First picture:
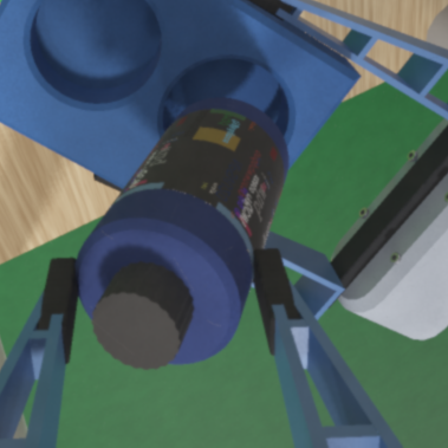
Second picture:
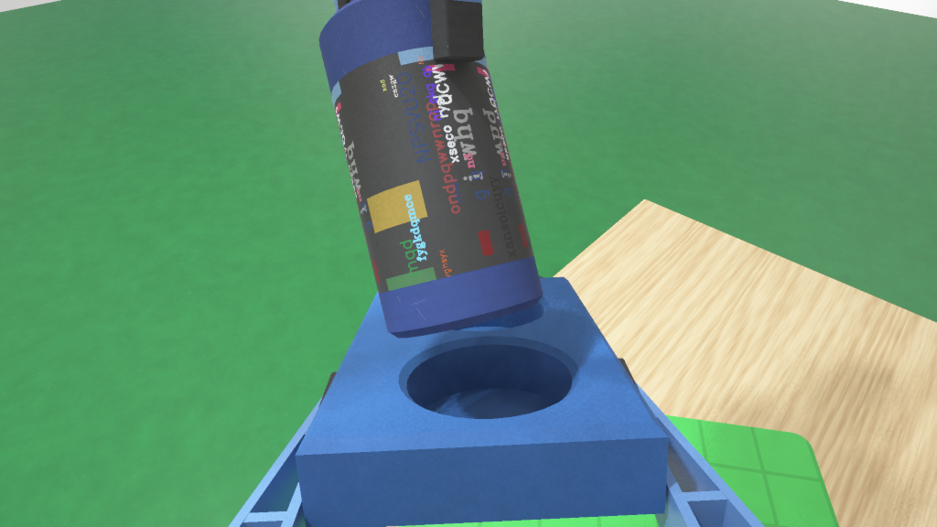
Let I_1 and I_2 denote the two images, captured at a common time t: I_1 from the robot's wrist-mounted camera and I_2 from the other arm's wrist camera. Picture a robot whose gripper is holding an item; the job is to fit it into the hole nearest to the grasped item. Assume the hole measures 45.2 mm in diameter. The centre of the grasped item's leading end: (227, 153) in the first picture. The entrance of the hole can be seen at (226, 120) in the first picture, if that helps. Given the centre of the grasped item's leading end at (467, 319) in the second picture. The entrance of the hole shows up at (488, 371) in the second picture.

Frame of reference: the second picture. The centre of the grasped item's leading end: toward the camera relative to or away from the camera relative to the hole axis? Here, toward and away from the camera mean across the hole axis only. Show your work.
The second picture: leading end at (467, 319), hole at (488, 371)
The first picture: leading end at (227, 153), hole at (226, 120)
Let g be the gap along the axis, d the offset away from the second picture's camera, and s the offset to the right in the second picture
s ≈ -4.9 mm
In the second picture it looks 13.6 mm out along the axis: 0.9 g + 0.44 d + 0.01 s = 13.6
In the first picture it looks 10.6 mm out along the axis: 0.41 g - 0.68 d - 0.6 s = 10.6
Solving: g = 16.0 mm, d = -1.6 mm
So: Toward
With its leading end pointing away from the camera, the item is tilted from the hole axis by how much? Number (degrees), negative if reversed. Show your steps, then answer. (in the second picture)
If it were straight, the item would be seen about 69° from end-on
It's seen about 85° from end-on
Its rear end leans 85 - 69 = 16° away from the camera, so its leading end points toward the camera
So: -16
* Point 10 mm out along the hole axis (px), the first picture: (229, 132)
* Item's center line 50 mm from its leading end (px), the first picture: (186, 231)
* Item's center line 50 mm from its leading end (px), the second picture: (423, 135)
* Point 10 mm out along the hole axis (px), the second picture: (487, 337)
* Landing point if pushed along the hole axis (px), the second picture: (470, 374)
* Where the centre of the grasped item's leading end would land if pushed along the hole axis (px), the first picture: (222, 133)
